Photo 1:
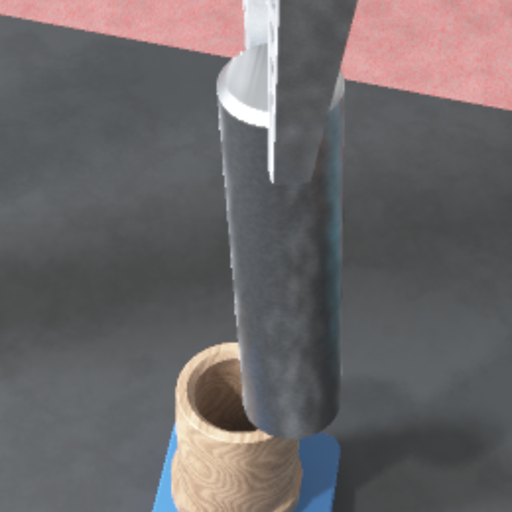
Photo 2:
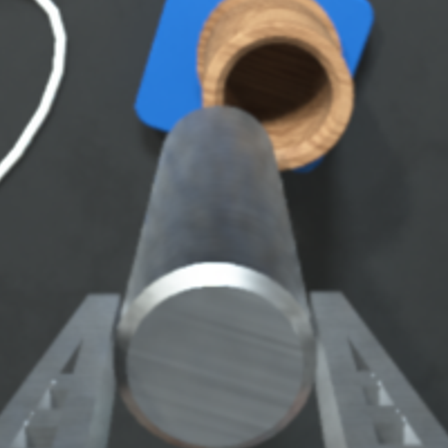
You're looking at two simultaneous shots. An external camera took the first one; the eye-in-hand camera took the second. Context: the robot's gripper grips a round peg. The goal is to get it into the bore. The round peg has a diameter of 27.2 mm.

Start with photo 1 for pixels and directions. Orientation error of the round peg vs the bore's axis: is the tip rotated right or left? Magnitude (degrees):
Right, 5°

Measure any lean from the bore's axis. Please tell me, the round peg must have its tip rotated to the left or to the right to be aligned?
To the left.

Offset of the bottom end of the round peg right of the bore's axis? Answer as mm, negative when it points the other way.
15.0

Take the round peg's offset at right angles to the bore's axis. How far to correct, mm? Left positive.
15.0 mm

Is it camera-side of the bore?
Yes.

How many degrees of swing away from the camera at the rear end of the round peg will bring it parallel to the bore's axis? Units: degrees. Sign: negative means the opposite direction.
1

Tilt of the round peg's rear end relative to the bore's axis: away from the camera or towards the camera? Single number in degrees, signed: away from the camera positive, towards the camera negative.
-1
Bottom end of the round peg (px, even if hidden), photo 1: (292, 403)
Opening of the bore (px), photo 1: (240, 390)
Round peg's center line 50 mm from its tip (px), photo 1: (287, 285)
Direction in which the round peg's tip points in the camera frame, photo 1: [0.03, 0.63, 0.78]
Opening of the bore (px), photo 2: (278, 99)
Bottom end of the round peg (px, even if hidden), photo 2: (218, 159)
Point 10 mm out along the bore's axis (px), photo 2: (280, 109)
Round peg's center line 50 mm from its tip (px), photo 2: (217, 220)
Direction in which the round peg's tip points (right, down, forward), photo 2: [-0.02, -0.26, 0.97]
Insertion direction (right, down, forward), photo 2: [-0.03, -0.34, 0.94]
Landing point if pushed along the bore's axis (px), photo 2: (218, 145)
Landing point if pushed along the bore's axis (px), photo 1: (289, 426)

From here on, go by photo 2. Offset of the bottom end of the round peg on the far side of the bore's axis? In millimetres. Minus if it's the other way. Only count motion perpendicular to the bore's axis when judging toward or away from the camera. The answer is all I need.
10.3

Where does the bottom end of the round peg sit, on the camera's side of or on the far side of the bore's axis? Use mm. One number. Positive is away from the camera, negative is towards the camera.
10.3
